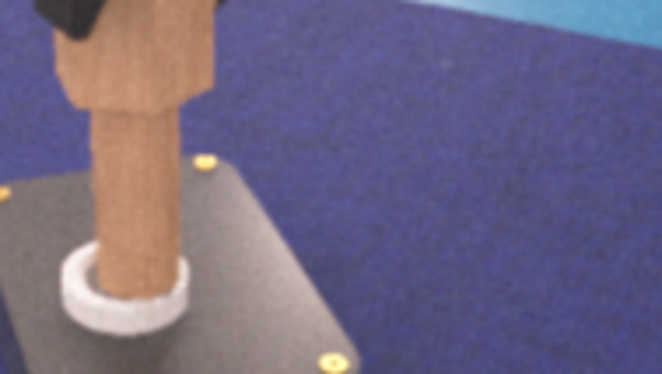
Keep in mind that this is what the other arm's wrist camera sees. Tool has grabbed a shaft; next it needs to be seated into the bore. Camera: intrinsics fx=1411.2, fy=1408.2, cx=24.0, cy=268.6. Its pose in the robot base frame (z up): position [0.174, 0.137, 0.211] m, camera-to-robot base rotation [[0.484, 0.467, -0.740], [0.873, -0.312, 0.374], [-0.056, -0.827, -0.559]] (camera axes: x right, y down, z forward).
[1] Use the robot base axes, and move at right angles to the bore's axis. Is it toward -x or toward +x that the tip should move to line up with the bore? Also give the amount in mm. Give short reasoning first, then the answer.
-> Move to the right ≈ -2.4 mm, along [0.53, 0.85, 0.00]
Move away from the viewer ≈ 2.3 mm, along [-0.85, 0.53, 0.00]
x: -2.4 × 0.53 + 2.3 × -0.85 = -3.2 mm
Answer: 3.2 mm -x
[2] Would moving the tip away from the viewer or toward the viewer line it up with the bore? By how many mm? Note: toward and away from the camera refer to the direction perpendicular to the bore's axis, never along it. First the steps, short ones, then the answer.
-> Tip at [138, 276], bore at [125, 270]
Gap along the axis ≈ 0.3 mm
Pushed straight in, it lands at [138, 277]
Its miss has a component of 7.0 px toward the viewer
Scale that way ≈ 3.1 px/mm
Offset = 7.0 / 3.1 = 2.3 mm
Answer: 2.3 mm away
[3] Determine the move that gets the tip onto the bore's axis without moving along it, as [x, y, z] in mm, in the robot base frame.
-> [-3.2, -0.9, 0.0]
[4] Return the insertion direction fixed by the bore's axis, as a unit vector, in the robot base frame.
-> [0.00, 0.00, -1.00]
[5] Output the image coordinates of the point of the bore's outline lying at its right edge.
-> [168, 269]
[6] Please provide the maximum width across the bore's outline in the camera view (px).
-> 85
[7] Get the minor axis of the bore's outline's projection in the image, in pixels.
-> 47
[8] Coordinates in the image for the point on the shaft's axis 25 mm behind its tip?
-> [135, 154]
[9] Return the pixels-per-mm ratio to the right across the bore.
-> 5.5
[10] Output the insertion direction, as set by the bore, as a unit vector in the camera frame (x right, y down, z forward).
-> [0.06, 0.83, 0.56]
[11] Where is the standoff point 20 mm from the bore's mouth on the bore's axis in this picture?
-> [123, 176]
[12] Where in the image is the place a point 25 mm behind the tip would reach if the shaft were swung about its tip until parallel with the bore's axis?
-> [137, 155]
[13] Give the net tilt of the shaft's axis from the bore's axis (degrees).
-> 1
